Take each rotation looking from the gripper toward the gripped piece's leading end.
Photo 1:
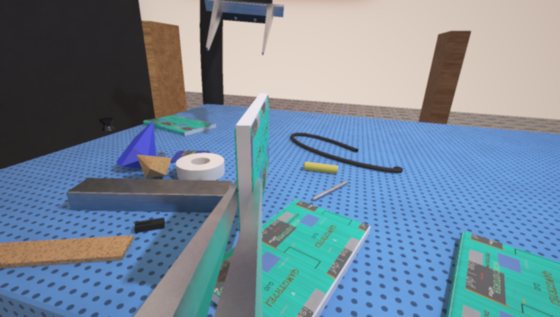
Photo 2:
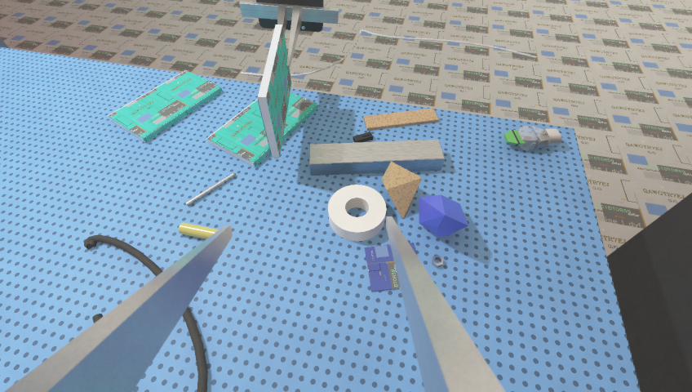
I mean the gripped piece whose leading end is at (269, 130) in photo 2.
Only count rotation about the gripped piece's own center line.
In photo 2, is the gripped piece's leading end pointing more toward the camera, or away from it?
toward
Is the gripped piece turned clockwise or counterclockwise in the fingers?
clockwise
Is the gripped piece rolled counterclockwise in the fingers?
no
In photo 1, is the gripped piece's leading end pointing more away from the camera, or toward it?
away
